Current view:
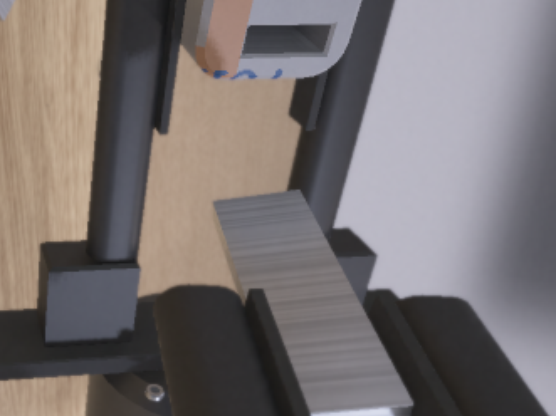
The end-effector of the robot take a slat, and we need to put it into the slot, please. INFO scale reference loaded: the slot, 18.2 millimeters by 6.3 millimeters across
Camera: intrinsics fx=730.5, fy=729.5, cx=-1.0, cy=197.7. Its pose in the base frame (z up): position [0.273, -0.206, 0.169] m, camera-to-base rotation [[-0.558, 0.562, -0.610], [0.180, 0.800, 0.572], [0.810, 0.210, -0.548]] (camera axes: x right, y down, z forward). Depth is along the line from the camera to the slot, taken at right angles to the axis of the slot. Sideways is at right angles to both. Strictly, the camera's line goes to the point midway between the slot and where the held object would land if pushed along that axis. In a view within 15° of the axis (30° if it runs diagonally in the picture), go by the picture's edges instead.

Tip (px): (255, 204)
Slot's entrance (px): (287, 40)
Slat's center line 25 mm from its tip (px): (291, 288)
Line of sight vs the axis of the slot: 35°
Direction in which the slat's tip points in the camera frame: [0.04, -0.57, 0.82]
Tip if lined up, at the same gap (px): (347, 94)
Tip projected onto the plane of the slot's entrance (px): (211, 140)
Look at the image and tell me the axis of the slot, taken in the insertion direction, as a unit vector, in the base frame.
[-0.76, 0.00, -0.65]
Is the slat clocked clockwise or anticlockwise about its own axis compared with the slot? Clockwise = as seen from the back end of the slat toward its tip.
Anticlockwise
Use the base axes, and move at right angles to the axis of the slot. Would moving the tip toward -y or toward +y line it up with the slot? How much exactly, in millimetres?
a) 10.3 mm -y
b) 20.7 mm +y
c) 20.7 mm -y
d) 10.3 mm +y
c
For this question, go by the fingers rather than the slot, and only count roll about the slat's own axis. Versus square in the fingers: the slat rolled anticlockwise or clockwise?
Anticlockwise
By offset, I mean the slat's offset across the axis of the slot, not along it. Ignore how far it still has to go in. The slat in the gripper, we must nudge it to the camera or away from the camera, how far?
To the camera, 7.9 mm.
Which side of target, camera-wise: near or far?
Far.
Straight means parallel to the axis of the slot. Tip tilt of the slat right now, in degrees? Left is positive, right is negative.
-6°
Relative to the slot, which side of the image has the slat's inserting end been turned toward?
Right
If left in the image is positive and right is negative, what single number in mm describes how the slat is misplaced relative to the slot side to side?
+25.3 mm
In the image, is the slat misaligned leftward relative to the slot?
Yes
